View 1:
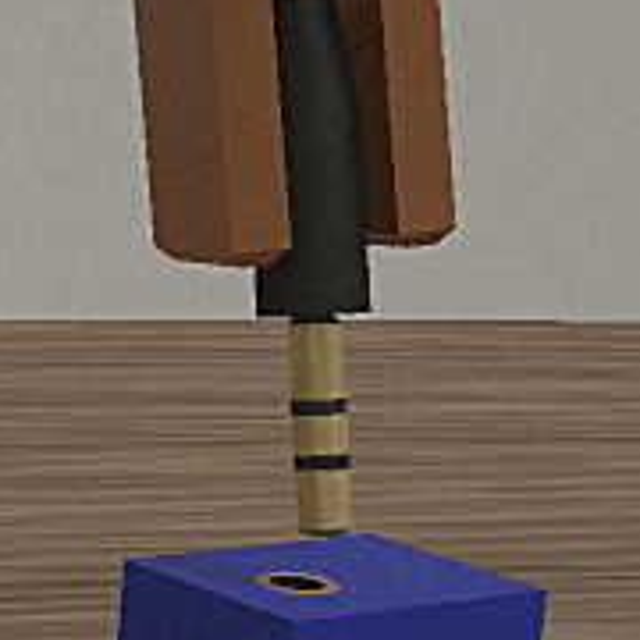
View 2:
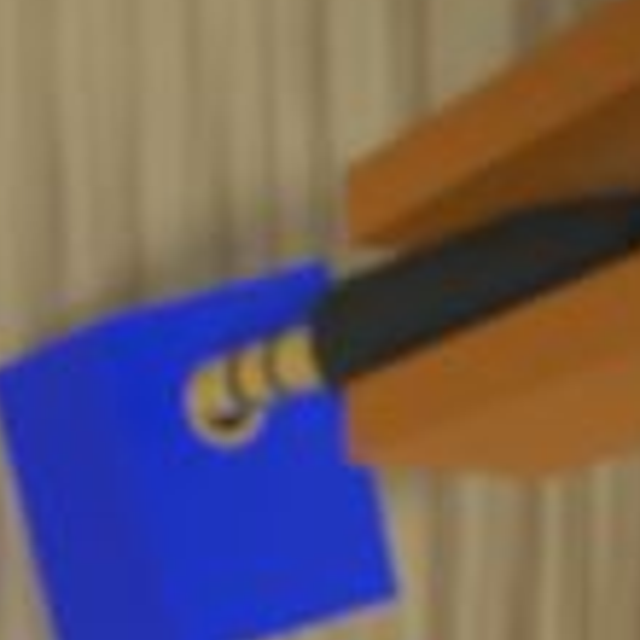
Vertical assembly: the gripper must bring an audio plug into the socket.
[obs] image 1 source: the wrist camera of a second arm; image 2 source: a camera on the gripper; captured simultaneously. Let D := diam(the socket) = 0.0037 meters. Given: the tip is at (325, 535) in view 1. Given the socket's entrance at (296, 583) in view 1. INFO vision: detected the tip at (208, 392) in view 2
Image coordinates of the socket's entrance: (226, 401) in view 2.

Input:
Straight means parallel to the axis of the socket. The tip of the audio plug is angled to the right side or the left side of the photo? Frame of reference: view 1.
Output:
It is angled to the right side.
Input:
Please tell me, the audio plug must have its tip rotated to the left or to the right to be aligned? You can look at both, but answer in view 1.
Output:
To the left.
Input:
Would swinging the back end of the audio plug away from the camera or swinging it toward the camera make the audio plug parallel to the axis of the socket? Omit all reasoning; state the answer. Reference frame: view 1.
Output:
Toward
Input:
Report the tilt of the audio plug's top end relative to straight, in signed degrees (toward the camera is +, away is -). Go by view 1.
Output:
-8°
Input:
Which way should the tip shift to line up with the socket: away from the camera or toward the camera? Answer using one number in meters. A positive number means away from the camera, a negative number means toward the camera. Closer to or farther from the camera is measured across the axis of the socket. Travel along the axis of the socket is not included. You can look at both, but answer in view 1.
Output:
0.0027
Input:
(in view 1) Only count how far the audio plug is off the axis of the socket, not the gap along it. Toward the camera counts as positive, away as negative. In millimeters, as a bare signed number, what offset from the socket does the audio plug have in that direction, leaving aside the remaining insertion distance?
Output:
2.7
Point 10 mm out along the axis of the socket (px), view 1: (311, 432)
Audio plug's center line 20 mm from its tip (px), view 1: (308, 221)
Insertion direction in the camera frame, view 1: [-0.06, 0.98, 0.17]
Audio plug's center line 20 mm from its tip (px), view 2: (436, 316)
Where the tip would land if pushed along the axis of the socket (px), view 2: (182, 401)
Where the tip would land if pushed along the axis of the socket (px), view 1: (319, 596)
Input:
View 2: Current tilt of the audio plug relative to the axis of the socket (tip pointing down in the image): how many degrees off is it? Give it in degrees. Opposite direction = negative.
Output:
1
